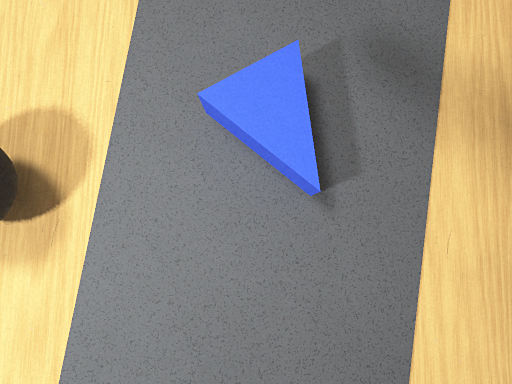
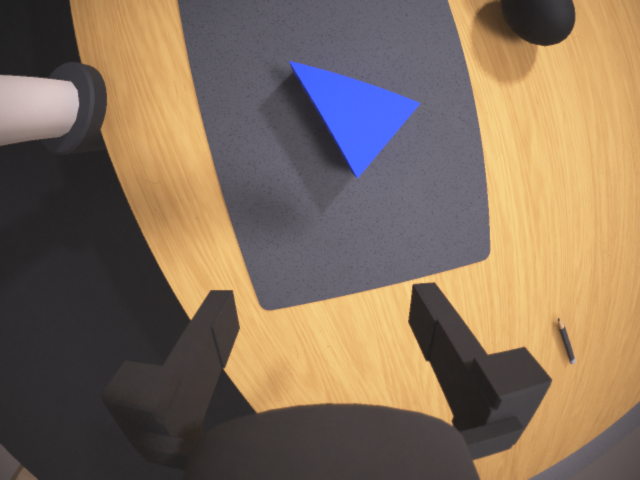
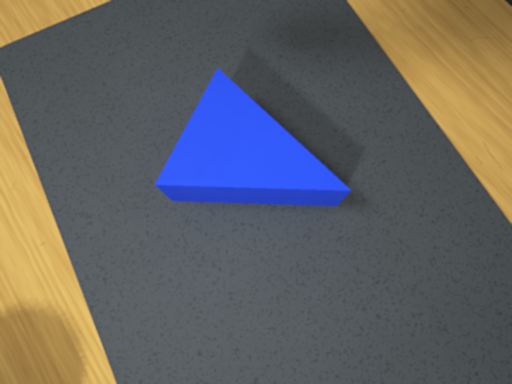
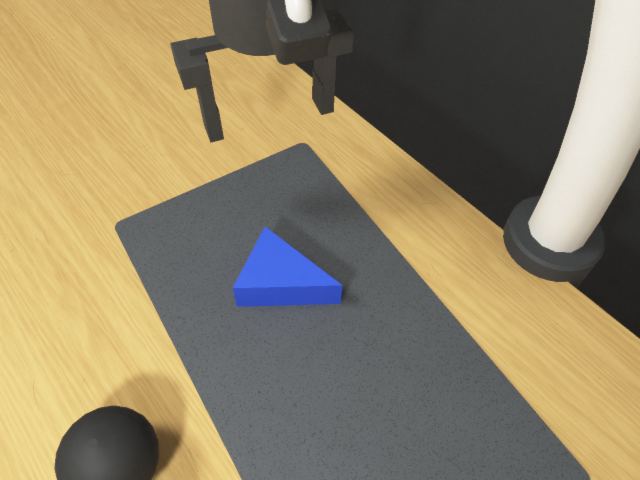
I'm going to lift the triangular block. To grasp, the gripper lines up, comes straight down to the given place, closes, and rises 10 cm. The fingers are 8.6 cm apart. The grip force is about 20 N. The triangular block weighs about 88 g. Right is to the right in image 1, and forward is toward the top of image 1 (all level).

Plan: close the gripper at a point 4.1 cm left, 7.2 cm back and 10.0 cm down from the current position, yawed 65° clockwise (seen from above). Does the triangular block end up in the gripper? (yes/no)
no
